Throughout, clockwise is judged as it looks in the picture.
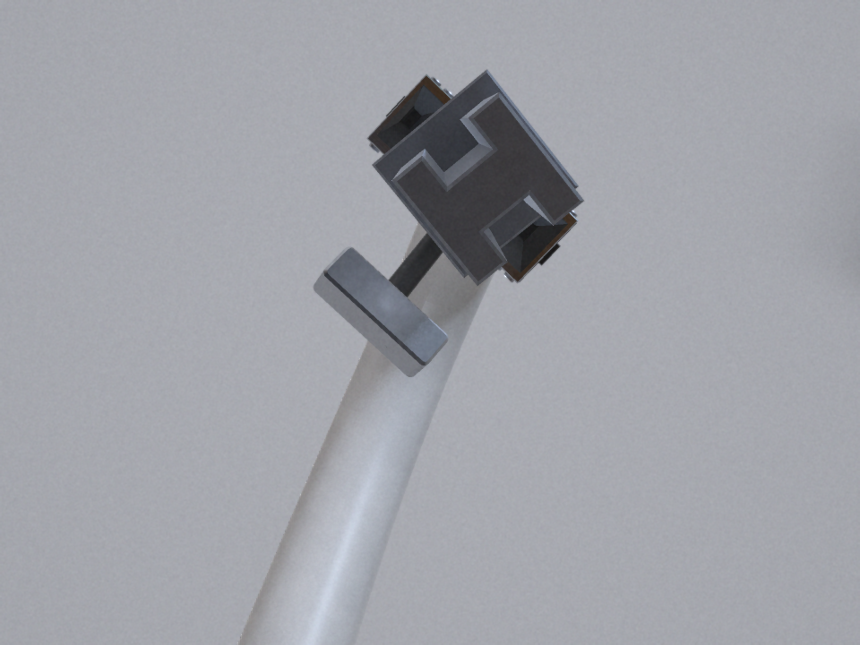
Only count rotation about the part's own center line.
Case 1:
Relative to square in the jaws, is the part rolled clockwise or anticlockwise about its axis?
clockwise
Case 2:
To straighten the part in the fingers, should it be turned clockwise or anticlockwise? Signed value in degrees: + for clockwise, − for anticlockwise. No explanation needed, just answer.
-7.5
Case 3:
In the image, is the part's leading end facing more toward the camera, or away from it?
toward
